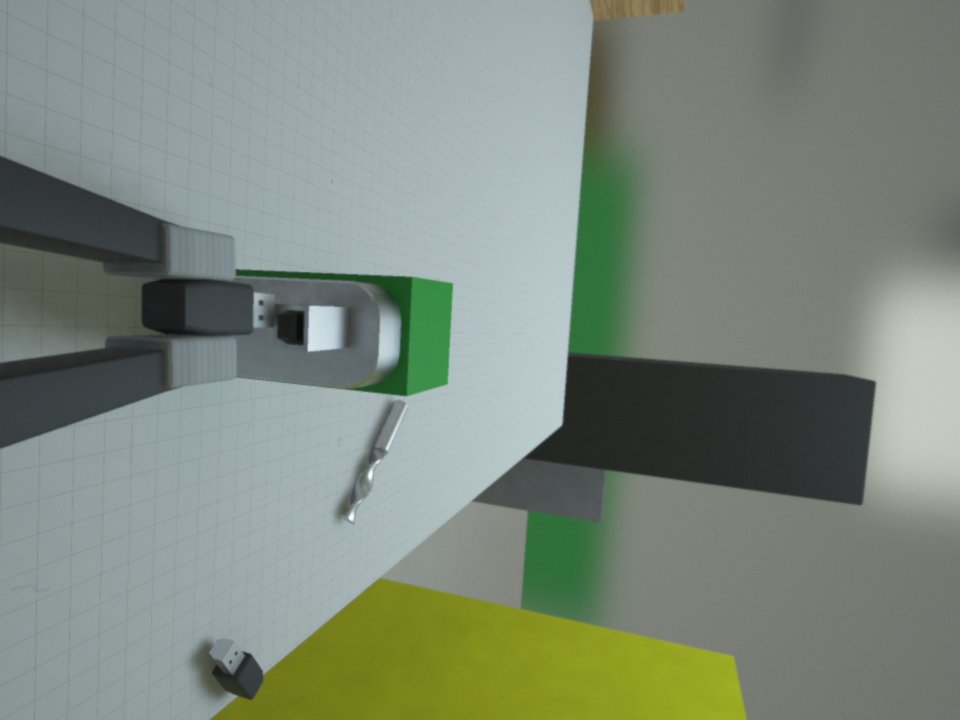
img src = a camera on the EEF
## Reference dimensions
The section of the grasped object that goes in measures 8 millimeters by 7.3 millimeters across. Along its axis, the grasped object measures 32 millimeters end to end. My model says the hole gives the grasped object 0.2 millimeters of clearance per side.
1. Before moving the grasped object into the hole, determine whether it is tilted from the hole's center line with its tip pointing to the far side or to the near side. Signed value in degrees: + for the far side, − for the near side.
5
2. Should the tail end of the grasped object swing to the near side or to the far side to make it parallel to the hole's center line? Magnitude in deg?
5 degrees to the far side
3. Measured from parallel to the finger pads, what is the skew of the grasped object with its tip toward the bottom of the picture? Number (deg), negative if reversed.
1
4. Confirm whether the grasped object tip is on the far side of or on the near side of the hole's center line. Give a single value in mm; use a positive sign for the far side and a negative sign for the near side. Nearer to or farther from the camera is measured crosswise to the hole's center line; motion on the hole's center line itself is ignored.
7
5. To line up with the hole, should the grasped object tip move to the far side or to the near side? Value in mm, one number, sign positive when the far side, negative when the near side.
-7
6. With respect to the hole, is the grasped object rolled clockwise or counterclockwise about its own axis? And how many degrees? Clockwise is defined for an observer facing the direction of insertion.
2 degrees counterclockwise
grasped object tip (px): x=261, y=310
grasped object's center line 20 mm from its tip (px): x=205, y=307
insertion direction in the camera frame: [0.31, -0.07, 0.95]
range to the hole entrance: 14.9 cm
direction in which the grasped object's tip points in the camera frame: [0.23, -0.05, 0.97]
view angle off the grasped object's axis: 34 degrees
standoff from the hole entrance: 1 mm
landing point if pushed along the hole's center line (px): x=265, y=310
